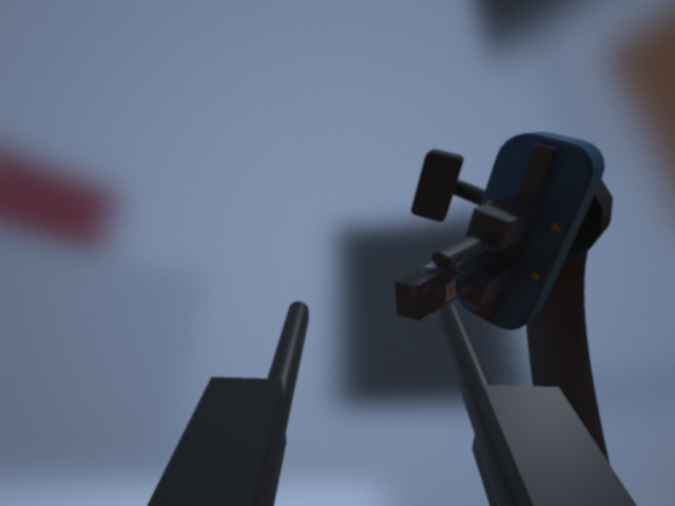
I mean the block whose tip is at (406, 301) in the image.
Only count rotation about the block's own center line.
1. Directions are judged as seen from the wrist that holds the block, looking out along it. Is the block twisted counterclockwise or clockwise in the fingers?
clockwise
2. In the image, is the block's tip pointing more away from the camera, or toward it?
toward
